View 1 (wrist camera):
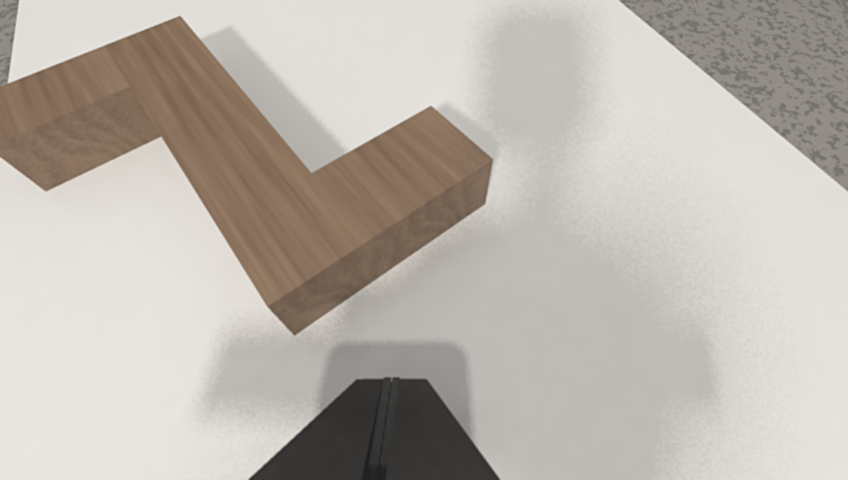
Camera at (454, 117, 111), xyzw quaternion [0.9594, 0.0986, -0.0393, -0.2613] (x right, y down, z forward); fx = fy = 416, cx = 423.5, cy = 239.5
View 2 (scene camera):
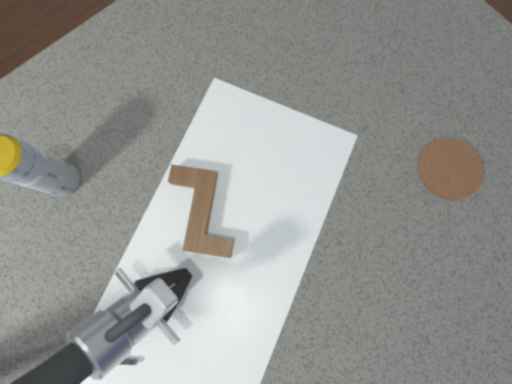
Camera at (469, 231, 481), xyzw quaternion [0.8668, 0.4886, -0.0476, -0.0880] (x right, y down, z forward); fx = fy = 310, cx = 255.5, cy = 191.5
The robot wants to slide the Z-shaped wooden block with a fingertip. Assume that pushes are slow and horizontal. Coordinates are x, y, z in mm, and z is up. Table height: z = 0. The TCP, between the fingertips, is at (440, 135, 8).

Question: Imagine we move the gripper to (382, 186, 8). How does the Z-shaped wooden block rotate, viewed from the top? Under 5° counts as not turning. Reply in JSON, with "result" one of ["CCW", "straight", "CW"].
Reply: {"result": "straight"}

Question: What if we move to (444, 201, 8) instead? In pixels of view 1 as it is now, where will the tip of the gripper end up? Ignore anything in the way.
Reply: (457, 176)
